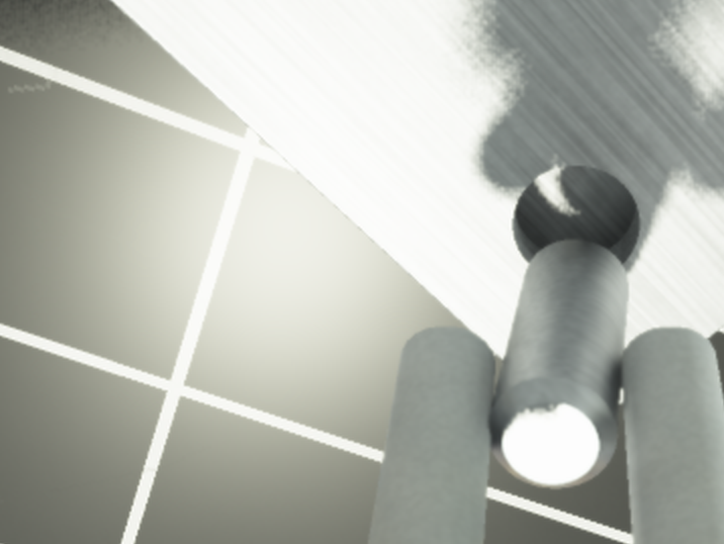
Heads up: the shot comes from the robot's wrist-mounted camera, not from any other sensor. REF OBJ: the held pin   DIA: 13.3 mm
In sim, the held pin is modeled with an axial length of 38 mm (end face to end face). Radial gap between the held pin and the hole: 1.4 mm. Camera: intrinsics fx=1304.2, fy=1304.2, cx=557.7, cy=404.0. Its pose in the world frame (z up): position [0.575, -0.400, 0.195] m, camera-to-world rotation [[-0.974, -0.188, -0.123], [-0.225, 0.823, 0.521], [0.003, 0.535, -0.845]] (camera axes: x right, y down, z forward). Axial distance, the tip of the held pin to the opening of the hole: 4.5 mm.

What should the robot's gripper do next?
Swing the held pin's tail end 4.8° right and 2.2° farther from the camera, pivoting on its tip. Move the held pin 5.6 mm closer to the camera. Then slide it straight in.
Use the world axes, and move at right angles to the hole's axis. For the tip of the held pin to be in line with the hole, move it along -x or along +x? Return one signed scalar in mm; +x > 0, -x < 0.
+1.4
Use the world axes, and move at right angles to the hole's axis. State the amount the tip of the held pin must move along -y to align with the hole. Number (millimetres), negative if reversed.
+5.5
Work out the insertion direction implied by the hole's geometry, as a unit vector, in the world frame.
[0.00, 0.00, -1.00]
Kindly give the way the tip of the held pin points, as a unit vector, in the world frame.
[-0.09, 0.01, -1.00]
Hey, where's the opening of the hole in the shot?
(575, 226)
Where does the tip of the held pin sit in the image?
(576, 282)
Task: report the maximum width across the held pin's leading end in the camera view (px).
75 px
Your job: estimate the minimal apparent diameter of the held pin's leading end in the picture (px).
68 px
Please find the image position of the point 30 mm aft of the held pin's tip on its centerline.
(557, 402)
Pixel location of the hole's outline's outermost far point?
(577, 283)
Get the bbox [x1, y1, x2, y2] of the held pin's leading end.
[539, 247, 614, 316]
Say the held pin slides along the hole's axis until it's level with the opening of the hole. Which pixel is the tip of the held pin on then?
(576, 266)
